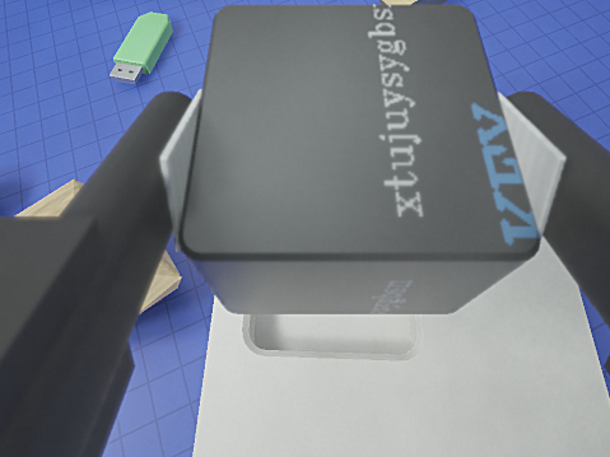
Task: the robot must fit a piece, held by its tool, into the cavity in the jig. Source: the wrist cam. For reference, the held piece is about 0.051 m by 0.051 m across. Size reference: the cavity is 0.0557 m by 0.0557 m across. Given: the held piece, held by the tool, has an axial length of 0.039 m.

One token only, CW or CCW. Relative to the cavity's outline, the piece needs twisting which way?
CW
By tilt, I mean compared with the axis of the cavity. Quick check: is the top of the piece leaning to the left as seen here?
No.
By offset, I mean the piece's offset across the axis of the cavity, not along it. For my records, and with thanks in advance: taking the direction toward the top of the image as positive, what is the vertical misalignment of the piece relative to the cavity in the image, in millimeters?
-1.4 mm
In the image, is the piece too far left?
No
